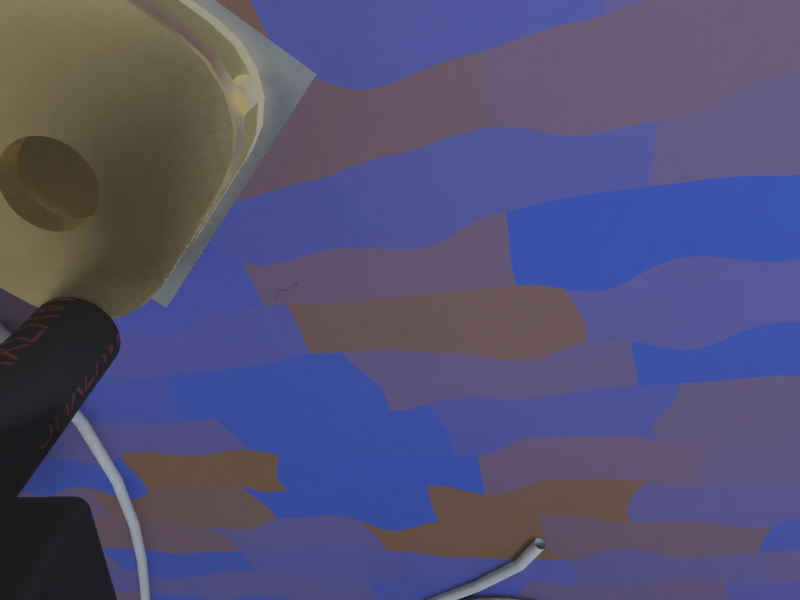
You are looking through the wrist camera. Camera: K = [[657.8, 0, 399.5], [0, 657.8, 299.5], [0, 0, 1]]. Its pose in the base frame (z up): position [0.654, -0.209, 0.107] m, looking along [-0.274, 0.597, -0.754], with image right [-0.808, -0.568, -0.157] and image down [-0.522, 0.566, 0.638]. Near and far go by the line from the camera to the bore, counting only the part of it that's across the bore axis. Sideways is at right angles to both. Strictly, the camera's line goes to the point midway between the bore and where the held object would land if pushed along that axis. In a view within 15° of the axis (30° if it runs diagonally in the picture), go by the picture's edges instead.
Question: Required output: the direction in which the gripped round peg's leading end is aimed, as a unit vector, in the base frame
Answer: [0.00, 0.28, -0.96]

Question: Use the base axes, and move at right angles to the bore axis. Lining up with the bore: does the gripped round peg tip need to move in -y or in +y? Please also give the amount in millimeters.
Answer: -y, 19.0 mm

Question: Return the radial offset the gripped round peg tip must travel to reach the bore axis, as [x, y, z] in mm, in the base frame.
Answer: [13.6, -19.0, -5.5]

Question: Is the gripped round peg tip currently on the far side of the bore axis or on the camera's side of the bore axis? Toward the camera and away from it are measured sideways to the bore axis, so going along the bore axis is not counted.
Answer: far side

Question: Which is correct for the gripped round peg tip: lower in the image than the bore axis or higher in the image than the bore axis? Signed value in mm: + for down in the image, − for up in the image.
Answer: 18.2

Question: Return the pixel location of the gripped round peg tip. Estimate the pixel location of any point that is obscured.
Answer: [80, 330]

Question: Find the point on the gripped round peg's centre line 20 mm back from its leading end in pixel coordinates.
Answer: [16, 405]

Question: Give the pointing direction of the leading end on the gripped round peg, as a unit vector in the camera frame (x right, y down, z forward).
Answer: [-0.01, -0.46, 0.89]

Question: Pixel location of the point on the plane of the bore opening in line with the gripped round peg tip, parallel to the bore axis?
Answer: [80, 330]

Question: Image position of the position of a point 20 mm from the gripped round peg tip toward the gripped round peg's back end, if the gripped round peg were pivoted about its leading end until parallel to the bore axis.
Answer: [16, 405]

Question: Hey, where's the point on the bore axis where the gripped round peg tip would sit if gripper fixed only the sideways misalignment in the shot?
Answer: [48, 185]
